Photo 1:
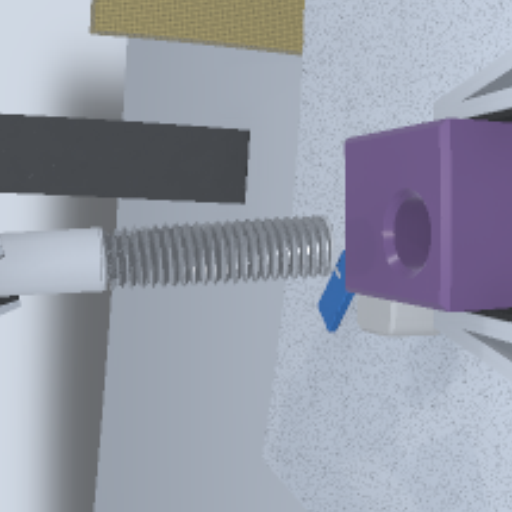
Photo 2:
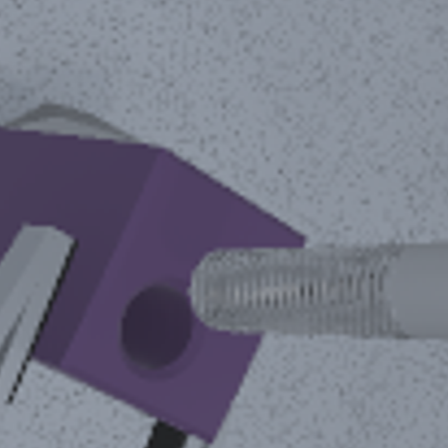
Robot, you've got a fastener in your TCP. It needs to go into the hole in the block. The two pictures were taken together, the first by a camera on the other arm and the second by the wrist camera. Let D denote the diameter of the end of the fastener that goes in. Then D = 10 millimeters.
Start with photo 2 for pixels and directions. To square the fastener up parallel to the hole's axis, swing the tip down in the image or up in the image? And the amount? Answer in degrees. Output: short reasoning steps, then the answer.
Tip at (220, 290)
30 mm back along its center line: (385, 291)
If it were straight, that would be at (379, 336)
The difference has a component of 45.3 px up in the image
At about 9.6 px/mm, that's 45.3 / 9.6 = 4.7 mm
Its rear end leans asin(4.7 / 30) = 9° that way, so its tip points down in the image
So: Up, 9 degrees
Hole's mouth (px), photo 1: (405, 233)
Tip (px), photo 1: (326, 245)
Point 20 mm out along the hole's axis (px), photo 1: (292, 234)
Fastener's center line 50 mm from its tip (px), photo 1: (7, 264)
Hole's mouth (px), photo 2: (162, 329)
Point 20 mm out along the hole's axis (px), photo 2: (251, 360)
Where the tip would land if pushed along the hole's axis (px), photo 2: (173, 277)
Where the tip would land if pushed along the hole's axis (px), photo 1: (383, 244)
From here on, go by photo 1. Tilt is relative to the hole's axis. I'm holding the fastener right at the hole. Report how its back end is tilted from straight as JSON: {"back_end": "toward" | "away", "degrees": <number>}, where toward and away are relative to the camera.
{"back_end": "away", "degrees": 9}
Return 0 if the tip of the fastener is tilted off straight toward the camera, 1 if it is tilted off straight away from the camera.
0
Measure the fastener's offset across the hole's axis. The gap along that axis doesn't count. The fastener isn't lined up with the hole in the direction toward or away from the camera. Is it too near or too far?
Too far
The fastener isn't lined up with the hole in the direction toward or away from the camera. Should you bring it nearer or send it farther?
Nearer
